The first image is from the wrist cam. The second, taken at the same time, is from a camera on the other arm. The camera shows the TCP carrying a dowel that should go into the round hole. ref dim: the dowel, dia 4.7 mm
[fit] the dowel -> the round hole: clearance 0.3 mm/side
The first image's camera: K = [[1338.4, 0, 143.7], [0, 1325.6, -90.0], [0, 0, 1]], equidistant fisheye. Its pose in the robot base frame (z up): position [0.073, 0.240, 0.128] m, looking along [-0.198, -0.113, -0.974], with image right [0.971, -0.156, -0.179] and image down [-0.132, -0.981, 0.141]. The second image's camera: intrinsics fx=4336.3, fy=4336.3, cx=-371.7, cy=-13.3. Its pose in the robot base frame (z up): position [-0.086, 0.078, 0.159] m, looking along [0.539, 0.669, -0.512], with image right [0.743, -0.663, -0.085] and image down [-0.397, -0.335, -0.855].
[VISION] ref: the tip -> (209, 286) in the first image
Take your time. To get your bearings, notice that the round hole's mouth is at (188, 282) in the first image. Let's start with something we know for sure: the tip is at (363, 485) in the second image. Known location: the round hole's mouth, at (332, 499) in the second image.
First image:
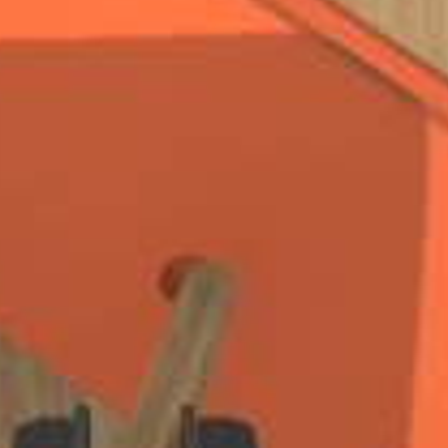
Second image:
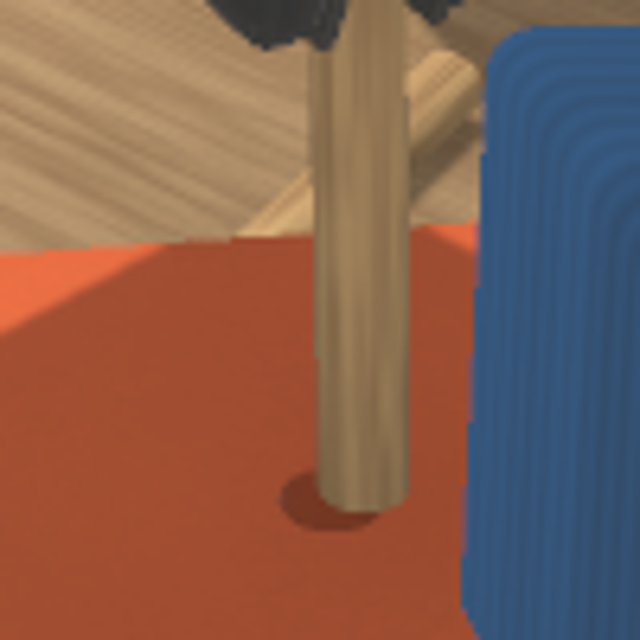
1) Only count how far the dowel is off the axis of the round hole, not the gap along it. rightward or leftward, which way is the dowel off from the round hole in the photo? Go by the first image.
rightward
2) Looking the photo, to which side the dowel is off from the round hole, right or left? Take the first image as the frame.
Right
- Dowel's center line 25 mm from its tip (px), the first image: (159, 423)
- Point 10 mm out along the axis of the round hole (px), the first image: (170, 330)
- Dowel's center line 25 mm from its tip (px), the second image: (358, 71)
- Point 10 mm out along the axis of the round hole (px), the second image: (331, 340)
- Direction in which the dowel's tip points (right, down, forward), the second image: [0.10, 0.86, 0.51]
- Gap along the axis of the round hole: 0.2 mm
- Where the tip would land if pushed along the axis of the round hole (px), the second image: (363, 488)
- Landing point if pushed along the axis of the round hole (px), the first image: (209, 285)
